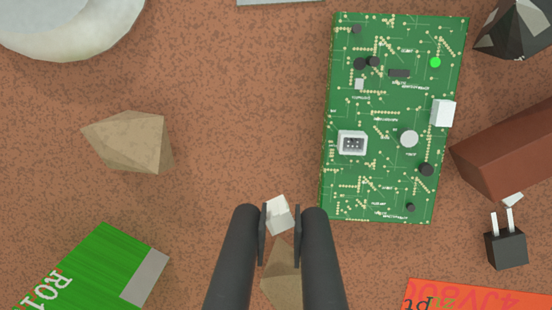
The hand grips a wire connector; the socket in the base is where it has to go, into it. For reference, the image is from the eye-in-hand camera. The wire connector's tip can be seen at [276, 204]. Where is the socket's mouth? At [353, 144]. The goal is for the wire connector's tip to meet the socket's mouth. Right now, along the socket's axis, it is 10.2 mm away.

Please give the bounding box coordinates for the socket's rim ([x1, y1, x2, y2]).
[342, 137, 364, 152]

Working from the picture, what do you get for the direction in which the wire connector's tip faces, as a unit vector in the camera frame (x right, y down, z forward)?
[-0.10, -0.30, 0.95]

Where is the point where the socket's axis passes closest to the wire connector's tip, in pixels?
[357, 151]

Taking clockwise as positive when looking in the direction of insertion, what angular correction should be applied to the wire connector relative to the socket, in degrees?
27°

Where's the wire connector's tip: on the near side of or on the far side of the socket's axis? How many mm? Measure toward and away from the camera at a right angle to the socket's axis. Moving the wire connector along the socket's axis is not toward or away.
Far side, 16.6 mm

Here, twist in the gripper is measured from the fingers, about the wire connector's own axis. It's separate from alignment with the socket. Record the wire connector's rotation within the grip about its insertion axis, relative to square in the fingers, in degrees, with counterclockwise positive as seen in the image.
+27°

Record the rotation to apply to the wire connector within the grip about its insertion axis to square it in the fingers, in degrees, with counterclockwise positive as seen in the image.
-27°

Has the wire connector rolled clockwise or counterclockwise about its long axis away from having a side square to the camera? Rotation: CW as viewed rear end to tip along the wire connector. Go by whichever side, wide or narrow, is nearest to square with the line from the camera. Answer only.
Counterclockwise

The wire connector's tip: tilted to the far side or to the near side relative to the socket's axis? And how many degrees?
Near side, 2 degrees

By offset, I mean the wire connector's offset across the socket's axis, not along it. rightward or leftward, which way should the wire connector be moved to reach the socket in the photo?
rightward

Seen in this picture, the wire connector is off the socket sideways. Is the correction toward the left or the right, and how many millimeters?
Toward the right, 38.0 mm

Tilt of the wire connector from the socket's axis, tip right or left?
Left

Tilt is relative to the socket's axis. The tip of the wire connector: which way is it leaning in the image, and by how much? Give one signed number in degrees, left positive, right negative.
7°
